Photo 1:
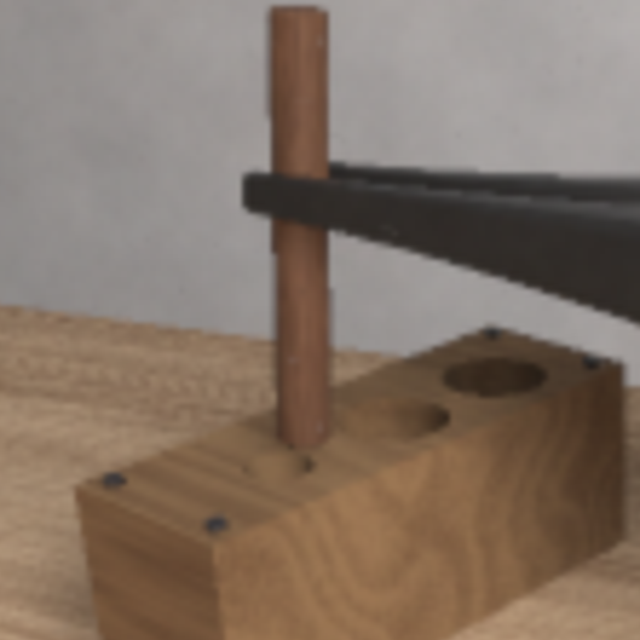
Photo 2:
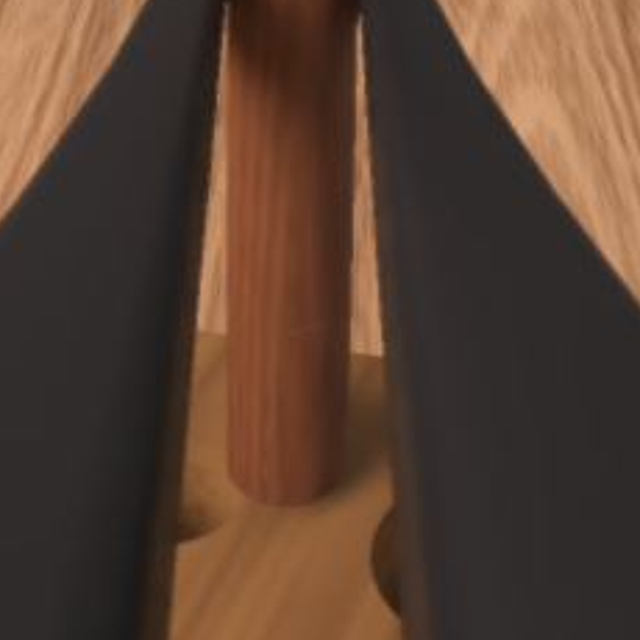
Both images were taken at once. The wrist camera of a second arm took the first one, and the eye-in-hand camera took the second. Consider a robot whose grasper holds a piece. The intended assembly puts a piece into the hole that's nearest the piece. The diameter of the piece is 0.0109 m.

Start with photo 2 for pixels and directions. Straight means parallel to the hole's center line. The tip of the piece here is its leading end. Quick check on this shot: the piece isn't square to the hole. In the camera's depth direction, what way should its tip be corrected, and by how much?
Toward the camera, 3.5°
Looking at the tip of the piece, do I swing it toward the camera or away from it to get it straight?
Toward
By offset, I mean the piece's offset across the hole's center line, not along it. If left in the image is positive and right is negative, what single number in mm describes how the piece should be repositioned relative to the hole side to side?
+11 mm
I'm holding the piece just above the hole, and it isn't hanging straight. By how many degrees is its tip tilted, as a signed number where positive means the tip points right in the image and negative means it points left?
-3.3°
